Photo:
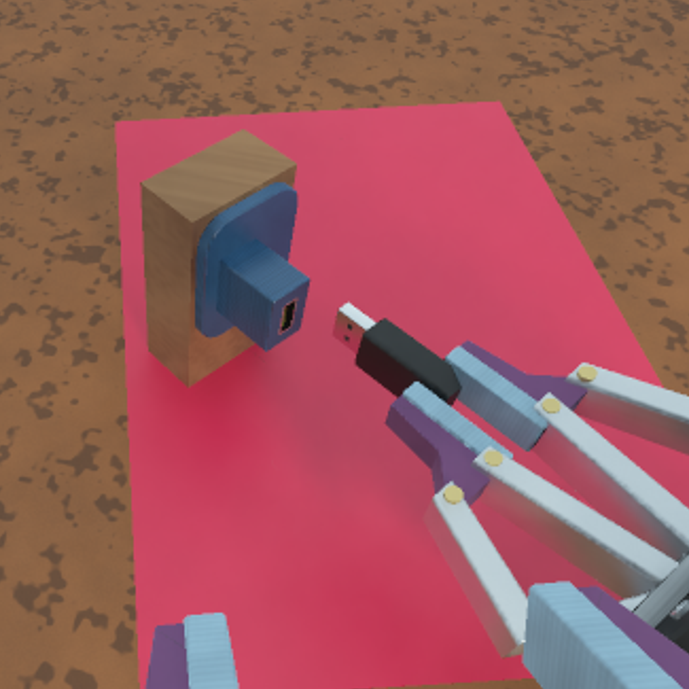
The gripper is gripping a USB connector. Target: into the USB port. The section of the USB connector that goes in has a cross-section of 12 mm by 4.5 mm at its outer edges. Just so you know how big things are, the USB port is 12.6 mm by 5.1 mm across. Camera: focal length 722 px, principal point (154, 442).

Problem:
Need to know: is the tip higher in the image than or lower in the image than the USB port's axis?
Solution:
higher
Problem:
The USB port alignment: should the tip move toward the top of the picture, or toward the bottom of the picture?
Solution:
down
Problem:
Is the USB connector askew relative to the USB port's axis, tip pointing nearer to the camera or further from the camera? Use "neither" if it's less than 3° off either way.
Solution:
neither
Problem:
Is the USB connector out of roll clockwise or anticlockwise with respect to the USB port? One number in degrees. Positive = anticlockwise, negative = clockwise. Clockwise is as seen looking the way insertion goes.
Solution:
1
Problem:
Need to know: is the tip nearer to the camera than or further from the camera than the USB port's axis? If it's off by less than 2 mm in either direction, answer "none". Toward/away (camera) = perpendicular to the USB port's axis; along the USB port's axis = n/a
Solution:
nearer
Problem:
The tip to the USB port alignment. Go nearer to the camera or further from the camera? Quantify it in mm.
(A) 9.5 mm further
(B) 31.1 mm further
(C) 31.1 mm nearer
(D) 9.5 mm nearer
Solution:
A
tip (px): (339, 318)
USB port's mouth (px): (287, 316)
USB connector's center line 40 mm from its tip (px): (443, 397)
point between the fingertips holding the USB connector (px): (426, 381)
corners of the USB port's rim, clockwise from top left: (284, 306), (295, 299), (290, 326), (280, 333)
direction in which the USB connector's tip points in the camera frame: [-0.63, -0.64, 0.45]
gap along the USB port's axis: 18.9 mm
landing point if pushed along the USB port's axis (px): (296, 285)
